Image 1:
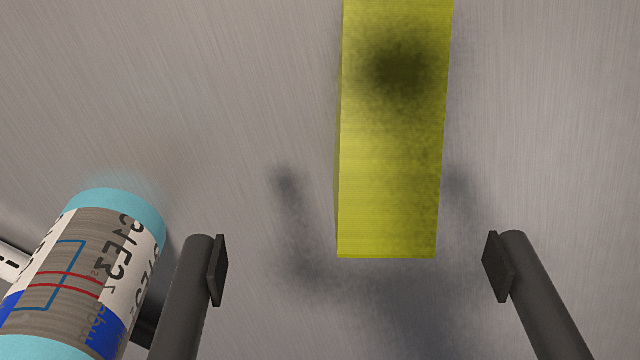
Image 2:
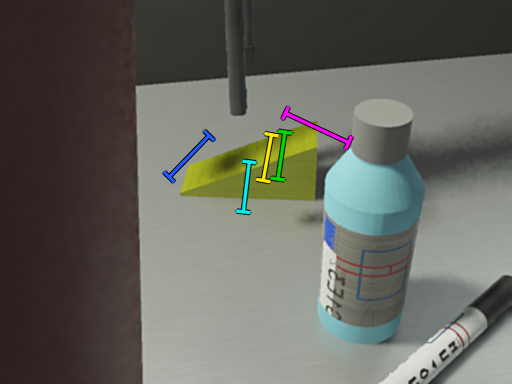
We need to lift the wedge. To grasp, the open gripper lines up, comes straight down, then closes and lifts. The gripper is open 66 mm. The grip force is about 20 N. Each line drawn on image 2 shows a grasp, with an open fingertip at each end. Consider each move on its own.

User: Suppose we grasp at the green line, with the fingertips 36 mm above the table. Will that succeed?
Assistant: Yes.

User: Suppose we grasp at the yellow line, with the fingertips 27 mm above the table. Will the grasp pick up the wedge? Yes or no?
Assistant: Yes

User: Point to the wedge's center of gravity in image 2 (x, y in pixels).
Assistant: [268, 167]
